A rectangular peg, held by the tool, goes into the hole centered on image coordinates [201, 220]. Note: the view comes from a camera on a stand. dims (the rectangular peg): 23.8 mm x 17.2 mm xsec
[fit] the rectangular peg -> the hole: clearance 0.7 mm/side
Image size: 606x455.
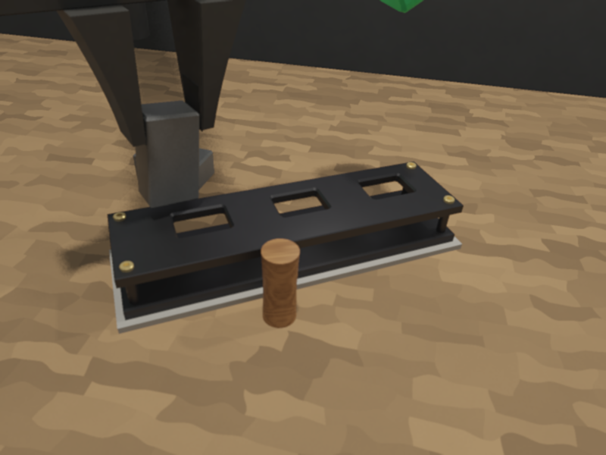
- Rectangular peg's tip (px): [168, 196]
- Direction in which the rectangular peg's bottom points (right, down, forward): [-0.13, 0.83, 0.55]
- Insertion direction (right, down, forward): [-0.04, 0.79, 0.61]
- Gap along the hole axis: 5.6 mm
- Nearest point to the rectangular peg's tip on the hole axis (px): [200, 210]
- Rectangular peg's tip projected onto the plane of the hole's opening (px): [170, 205]
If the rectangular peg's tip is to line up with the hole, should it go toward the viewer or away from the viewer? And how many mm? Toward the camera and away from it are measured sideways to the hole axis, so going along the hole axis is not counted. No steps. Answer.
Toward, 15.0 mm
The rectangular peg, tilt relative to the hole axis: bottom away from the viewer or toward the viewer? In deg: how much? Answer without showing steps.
Toward, 2.3°
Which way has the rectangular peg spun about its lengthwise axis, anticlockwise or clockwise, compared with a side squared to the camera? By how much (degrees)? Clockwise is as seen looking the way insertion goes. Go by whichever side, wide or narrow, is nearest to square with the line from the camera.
Anticlockwise, 20.9°
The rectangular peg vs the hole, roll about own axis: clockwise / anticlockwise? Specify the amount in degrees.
Anticlockwise, 13.4°
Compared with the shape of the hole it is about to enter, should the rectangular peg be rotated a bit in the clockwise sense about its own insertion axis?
Yes
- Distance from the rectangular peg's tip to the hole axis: 20.2 mm
